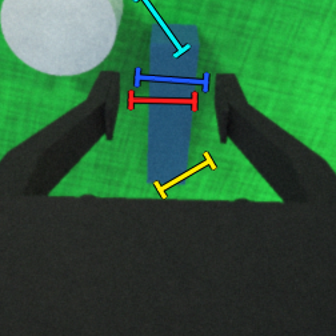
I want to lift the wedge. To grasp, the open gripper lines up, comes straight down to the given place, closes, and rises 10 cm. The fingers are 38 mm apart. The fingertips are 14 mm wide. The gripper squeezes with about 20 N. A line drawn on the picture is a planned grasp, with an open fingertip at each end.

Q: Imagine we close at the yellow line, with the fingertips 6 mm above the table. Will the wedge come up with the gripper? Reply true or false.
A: false
